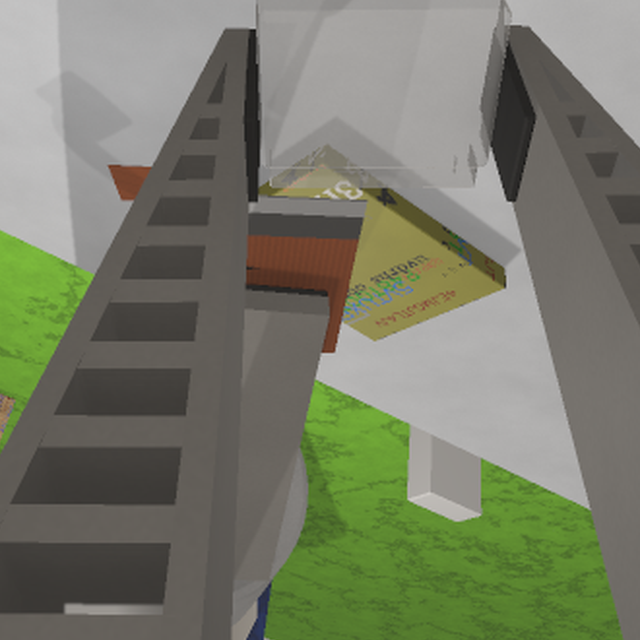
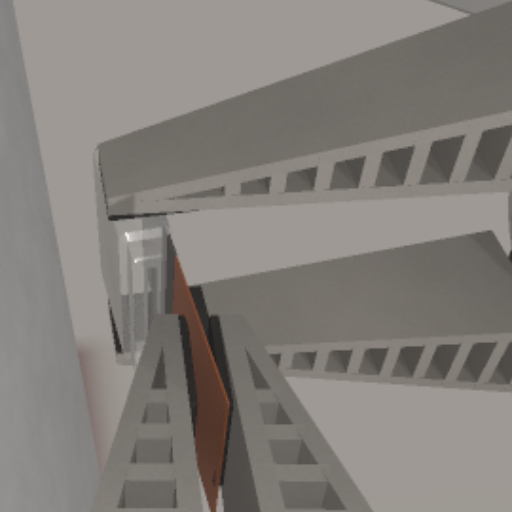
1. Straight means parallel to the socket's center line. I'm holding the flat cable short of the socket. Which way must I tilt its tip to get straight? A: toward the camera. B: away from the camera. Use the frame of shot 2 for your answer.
A
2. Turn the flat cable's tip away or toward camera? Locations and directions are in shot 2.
toward
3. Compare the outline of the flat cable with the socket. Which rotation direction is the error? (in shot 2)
Clockwise
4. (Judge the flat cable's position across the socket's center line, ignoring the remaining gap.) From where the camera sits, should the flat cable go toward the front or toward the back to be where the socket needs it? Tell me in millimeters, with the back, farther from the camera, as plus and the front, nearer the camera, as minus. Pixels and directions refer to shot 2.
+14.1 mm
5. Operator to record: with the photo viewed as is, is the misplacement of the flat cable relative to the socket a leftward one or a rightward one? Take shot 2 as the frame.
Rightward
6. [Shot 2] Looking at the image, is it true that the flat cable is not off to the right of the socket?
No
